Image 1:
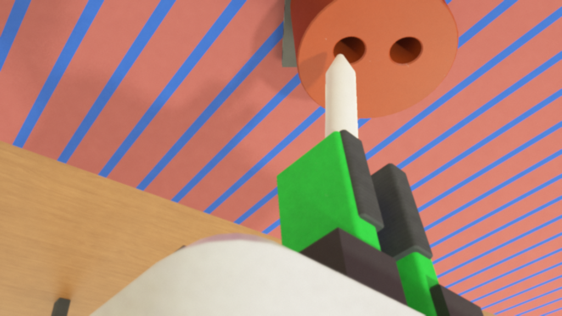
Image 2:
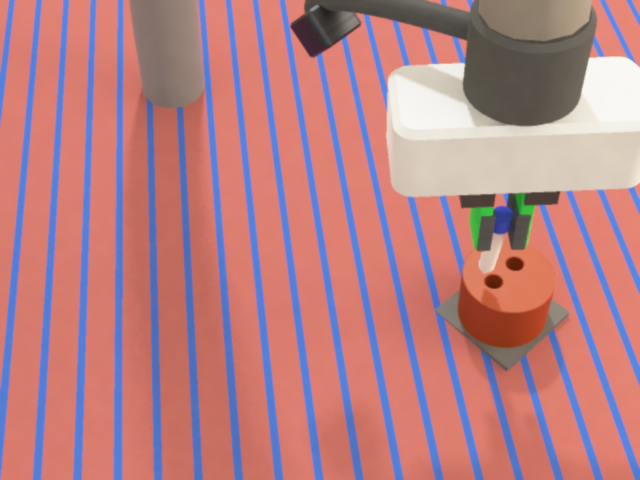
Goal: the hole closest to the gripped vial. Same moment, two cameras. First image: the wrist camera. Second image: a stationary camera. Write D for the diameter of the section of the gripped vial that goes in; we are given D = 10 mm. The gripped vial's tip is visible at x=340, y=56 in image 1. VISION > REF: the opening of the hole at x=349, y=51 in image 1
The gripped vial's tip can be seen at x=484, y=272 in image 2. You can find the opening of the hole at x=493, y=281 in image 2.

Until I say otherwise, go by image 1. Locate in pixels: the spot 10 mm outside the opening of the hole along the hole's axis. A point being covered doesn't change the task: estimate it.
x=353, y=67

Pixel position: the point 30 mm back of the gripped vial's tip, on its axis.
x=341, y=123

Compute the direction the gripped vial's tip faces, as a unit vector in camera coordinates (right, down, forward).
[0.05, -0.82, 0.57]

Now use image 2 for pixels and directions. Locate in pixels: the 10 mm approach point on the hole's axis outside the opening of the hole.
x=495, y=271

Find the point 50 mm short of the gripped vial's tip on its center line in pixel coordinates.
x=496, y=232

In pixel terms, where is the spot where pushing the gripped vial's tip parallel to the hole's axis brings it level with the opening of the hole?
x=482, y=281

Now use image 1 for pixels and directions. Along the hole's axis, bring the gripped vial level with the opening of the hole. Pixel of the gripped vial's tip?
x=336, y=40

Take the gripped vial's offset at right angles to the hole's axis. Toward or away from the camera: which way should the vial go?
Away from the camera

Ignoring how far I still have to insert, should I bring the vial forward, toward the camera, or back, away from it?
I should bring it back.

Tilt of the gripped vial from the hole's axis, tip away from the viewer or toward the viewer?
Toward

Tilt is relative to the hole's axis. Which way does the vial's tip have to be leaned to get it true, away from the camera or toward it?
Away

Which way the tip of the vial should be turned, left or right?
It should be turned to the left.

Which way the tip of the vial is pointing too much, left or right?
It points too much to the right.

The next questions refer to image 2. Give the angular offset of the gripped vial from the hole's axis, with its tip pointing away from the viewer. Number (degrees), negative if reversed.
10

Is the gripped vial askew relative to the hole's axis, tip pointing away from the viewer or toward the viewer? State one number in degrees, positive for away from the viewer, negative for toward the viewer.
10
